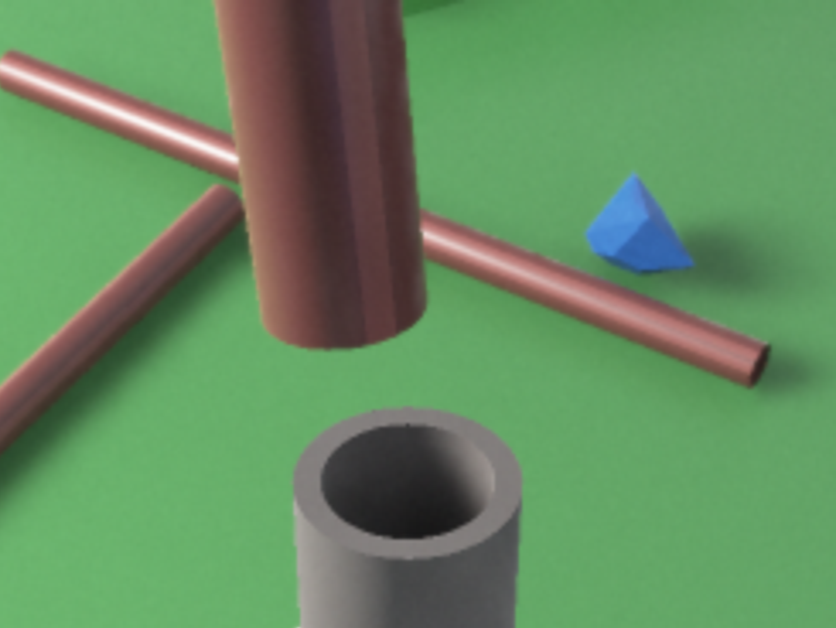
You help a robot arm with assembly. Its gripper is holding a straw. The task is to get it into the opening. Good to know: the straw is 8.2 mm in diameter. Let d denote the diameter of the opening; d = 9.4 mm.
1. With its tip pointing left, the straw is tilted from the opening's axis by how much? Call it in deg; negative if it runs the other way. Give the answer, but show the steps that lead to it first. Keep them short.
Tip at (344, 307)
10 mm back along its center line: (321, 110)
If it were straight, that would be at (339, 122)
The difference has a component of 18.5 px left
At about 22.04 px/mm, that's 18.5 / 22.04 = 0.8 mm
Its back end leans asin(0.8 / 10) = 5° that way, so its tip points right
Answer: -5

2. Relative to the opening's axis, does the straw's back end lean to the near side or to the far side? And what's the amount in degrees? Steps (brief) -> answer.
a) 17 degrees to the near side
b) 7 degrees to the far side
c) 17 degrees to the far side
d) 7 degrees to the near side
Tip at (344, 307)
10 mm back along its center line: (321, 110)
If it were straight, that would be at (339, 122)
The difference has a component of 15.2 px to the far side
At about 12.02 px/mm, that's 15.2 / 12.02 = 1.3 mm
Its back end leans asin(1.3 / 10) = 7° that way, so its tip points to the near side
Answer: b

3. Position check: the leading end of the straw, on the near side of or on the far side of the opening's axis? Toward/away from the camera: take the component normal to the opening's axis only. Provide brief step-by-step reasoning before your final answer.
Tip at (344, 307), opening at (407, 480)
Gap along the axis ≈ 12.1 mm
Pushed straight in, it lands at (349, 495)
Its miss has a component of 14.6 px to the near side
Scale that way ≈ 12.37 px/mm
Offset = 14.6 / 12.37 = 1.2 mm
Answer: near side
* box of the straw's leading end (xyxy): [261, 266, 427, 350]
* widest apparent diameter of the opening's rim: 174 px
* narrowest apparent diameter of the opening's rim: 115 px
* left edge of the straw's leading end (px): (261, 314)
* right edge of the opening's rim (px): (494, 479)
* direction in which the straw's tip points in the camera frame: [0.09, 0.73, 0.67]
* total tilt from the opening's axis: 9 degrees
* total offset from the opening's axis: 3.3 mm
